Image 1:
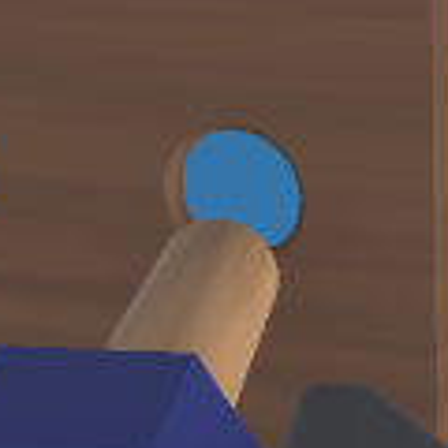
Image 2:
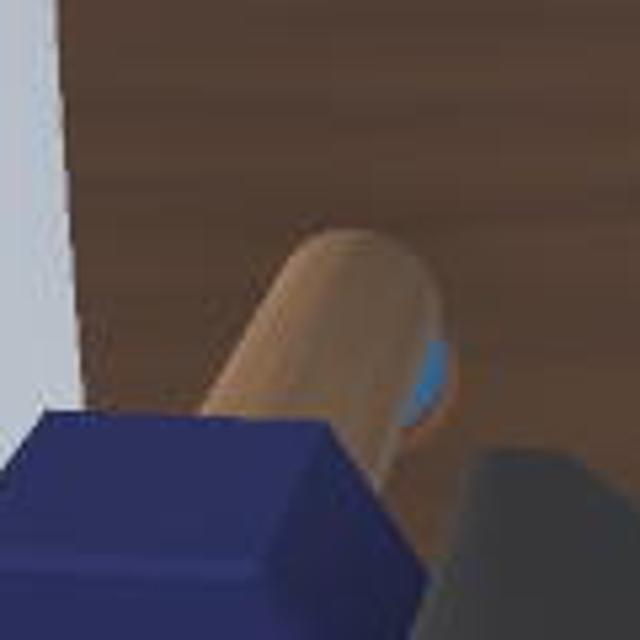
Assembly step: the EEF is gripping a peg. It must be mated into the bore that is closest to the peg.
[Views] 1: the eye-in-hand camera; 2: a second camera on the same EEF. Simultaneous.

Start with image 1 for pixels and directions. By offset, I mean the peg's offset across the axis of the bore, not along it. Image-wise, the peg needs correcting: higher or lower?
Higher
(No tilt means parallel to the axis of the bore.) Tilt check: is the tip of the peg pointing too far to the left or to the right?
left
